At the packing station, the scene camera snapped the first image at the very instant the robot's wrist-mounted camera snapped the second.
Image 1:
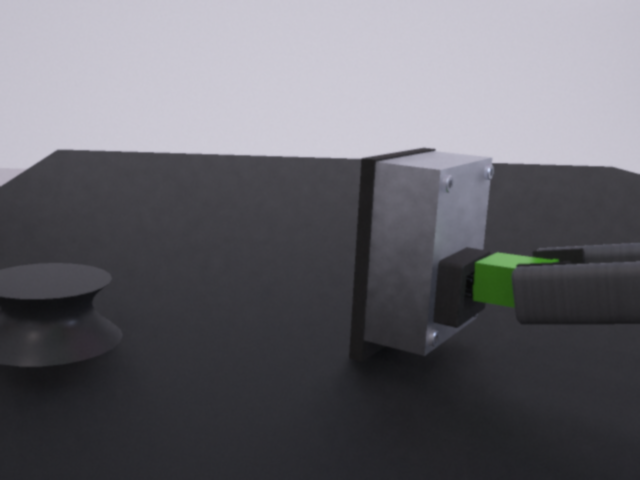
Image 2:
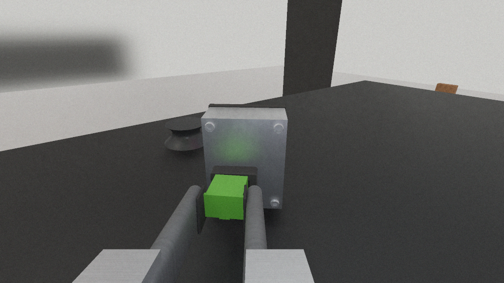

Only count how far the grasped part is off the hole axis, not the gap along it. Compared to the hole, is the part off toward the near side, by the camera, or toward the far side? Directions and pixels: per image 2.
Toward the near side, 5.7 mm.
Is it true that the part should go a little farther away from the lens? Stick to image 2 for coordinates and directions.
Yes
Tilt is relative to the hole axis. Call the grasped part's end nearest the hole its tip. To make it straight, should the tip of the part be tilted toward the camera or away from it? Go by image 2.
The tip should be tilted 2° toward the camera.
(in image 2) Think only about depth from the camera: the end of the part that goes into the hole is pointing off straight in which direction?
Away from the camera
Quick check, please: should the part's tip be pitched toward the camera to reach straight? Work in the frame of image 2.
Yes
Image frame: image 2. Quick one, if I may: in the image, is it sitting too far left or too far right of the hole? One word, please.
left
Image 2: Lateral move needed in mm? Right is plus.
1.9 mm
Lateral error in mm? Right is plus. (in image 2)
-1.9 mm
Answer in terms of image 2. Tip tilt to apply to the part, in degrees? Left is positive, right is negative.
+4°
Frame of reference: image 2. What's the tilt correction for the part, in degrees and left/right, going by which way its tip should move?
4° left
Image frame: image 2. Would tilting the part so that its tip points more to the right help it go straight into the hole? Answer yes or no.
no
